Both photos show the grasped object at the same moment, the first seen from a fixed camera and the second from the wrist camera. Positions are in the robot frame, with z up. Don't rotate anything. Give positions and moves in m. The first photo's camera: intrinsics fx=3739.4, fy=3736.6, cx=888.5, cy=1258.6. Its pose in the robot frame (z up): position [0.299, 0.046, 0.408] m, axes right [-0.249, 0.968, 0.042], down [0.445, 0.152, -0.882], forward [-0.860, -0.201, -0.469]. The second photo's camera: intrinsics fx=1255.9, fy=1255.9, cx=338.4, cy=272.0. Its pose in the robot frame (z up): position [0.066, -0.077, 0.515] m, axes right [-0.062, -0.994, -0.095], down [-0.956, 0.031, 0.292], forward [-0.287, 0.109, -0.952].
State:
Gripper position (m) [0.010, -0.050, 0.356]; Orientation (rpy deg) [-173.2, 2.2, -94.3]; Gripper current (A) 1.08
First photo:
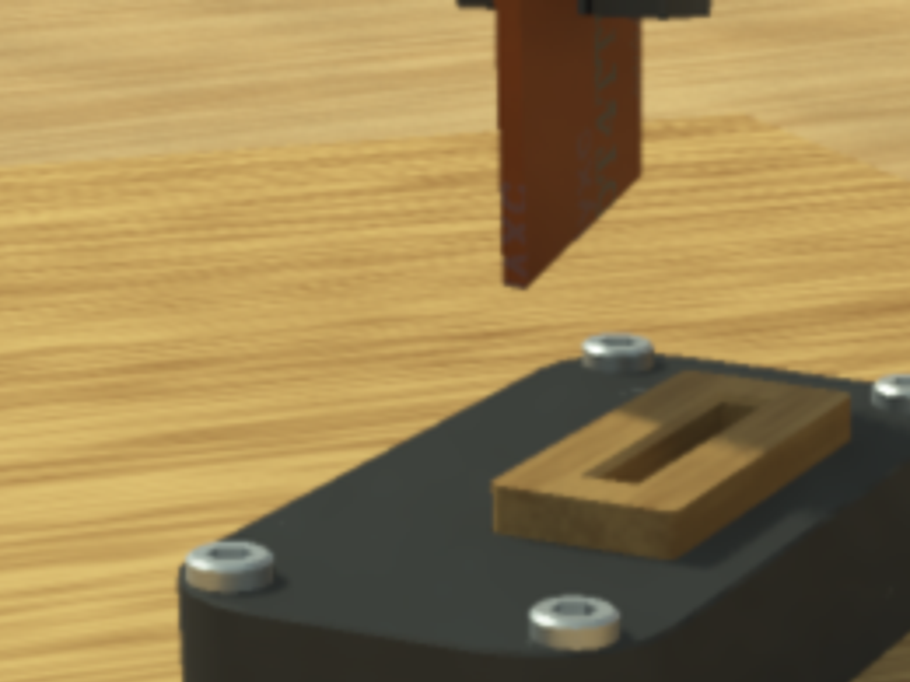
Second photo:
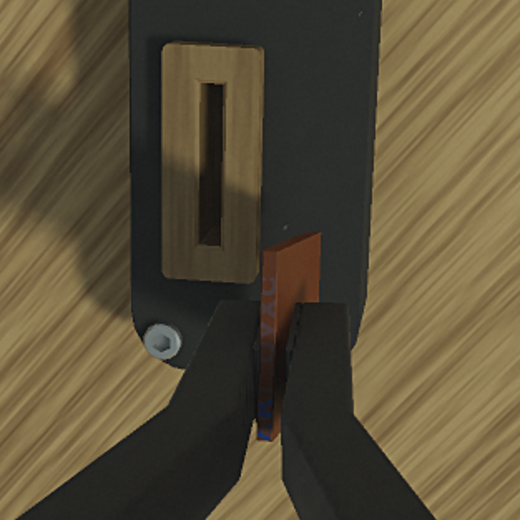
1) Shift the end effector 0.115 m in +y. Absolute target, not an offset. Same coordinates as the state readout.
[0.010, 0.065, 0.356]

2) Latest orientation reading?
[-173.2, 2.2, -94.3]
